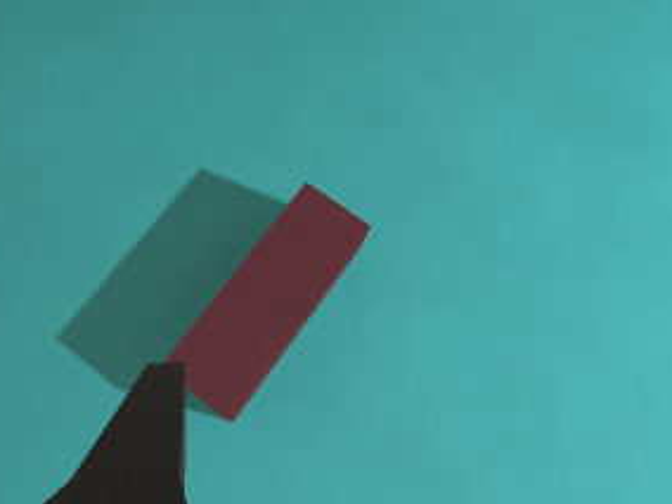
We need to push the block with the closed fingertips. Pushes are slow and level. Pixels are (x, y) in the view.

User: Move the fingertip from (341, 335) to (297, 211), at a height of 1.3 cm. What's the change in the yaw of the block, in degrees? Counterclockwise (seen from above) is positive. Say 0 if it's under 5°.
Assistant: 32
